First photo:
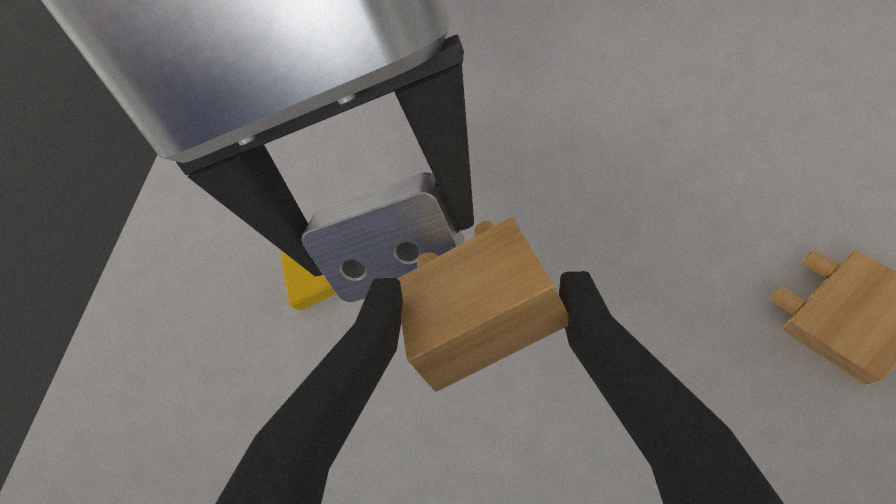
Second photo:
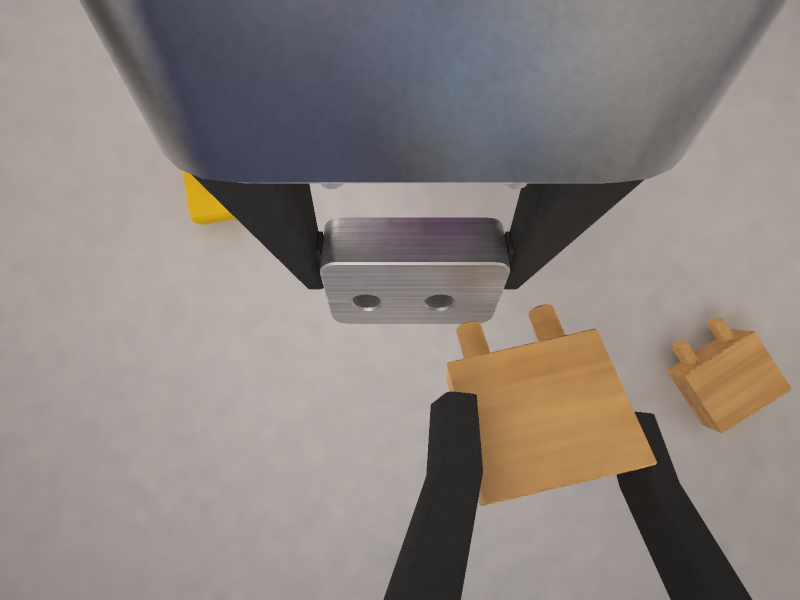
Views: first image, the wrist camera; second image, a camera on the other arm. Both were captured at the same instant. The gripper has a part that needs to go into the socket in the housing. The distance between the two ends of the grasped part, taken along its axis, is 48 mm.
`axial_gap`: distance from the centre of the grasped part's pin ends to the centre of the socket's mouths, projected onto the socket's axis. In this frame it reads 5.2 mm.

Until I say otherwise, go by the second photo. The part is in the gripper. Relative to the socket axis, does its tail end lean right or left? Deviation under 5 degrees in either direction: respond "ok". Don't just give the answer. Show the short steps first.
Tip at (504, 317)
30 mm back along its center line: (538, 416)
If it were straight, that would be at (517, 416)
The difference has a component of 22.2 px right
At about 3.81 px/mm, that's 22.2 / 3.81 = 5.8 mm
Its tail end leans asin(5.8 / 30) = 11° that way, so its tip points left
So: Right
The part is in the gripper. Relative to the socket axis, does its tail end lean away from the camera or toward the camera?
Away
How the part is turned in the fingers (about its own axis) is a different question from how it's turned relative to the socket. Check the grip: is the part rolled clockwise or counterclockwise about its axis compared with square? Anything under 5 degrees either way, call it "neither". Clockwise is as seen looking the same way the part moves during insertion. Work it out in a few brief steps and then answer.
Across its tip, its midline runs from (455, 328) to (552, 306)
Square in the fingers, that would run from (460, 319) to (544, 315)
So it's rolled about 24° counterclockwise
So: Counterclockwise
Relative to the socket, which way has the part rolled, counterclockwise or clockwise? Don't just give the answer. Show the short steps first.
Across its tip, its midline runs from (455, 328) to (552, 306)
Matched to the socket, that would run from (456, 326) to (551, 308)
So it's rolled about 6° counterclockwise
So: Counterclockwise
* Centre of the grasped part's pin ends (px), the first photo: (456, 245)
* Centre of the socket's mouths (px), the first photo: (379, 261)
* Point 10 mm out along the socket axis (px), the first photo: (375, 278)
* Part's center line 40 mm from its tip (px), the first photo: (484, 322)
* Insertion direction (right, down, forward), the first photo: [0.03, -0.57, 0.82]
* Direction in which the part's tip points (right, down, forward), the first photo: [-0.18, -0.54, 0.82]
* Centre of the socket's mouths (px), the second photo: (403, 303)
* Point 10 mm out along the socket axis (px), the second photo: (403, 332)
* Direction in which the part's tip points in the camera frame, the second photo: [-0.20, -0.87, 0.46]
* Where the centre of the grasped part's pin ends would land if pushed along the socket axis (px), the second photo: (502, 302)
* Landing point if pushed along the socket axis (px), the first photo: (456, 237)
